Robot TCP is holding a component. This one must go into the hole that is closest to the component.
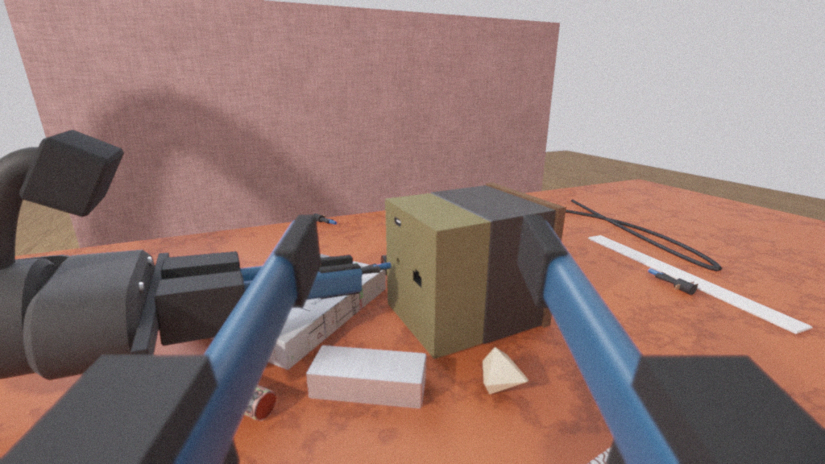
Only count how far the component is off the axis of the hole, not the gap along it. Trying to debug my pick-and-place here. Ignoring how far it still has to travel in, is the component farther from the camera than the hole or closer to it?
Farther
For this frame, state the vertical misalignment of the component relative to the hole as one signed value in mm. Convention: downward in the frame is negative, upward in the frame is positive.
-1 mm
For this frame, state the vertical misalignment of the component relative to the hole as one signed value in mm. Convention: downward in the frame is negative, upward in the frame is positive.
-1 mm
